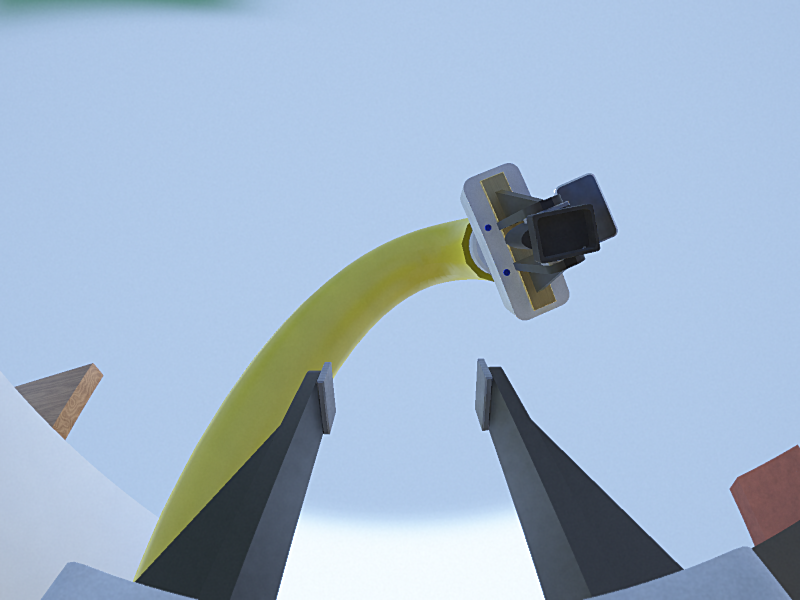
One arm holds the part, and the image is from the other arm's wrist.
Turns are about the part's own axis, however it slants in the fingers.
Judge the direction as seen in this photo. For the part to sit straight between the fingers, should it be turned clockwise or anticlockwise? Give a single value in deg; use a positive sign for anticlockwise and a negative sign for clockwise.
10
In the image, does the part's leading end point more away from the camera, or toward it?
Toward
